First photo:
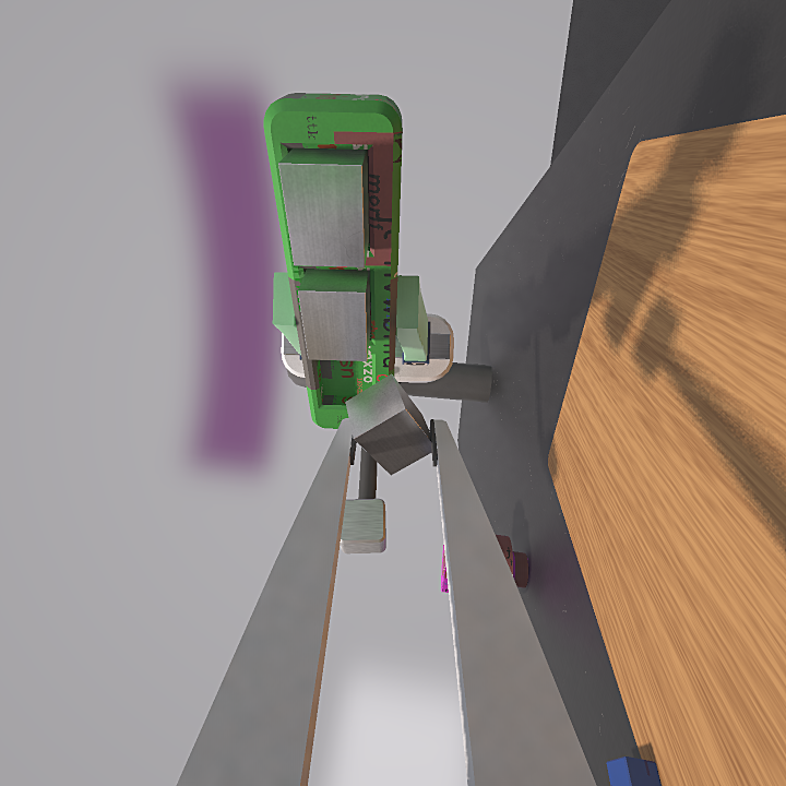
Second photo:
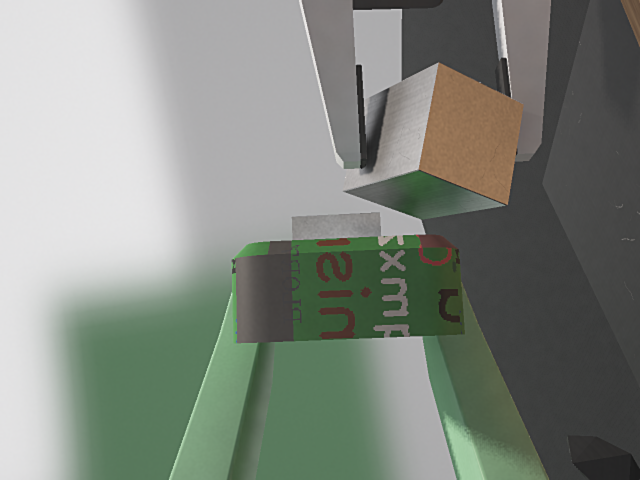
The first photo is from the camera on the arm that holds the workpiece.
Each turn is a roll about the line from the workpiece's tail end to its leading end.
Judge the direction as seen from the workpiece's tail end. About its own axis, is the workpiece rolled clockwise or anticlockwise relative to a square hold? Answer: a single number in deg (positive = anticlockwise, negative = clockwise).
30
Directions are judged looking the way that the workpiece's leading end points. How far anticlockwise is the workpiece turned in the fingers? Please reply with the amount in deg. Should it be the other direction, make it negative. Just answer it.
30
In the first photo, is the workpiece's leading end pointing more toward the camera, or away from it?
Away
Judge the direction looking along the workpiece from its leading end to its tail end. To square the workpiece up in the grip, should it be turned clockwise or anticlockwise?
Anticlockwise
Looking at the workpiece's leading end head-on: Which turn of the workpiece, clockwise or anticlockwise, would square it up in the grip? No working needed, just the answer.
Anticlockwise
